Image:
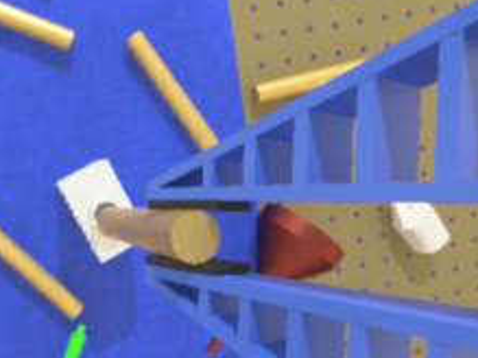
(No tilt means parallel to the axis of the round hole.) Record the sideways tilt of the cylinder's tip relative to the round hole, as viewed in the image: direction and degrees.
Left, 5°
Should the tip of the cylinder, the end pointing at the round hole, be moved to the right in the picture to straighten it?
Yes
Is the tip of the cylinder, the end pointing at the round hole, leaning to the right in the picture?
No
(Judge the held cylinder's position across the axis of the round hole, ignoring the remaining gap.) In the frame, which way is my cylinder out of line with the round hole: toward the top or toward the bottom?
top
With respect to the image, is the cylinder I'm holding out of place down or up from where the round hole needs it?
up
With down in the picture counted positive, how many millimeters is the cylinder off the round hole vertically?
-2 mm
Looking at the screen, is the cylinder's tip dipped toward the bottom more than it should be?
Yes
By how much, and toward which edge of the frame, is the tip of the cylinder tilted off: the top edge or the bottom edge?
4° toward the bottom edge
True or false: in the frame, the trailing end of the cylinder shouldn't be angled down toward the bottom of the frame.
False
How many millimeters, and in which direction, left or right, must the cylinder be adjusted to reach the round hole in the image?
5 mm, right
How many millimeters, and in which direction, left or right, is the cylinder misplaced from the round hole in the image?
5 mm, left
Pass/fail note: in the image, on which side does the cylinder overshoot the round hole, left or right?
Left
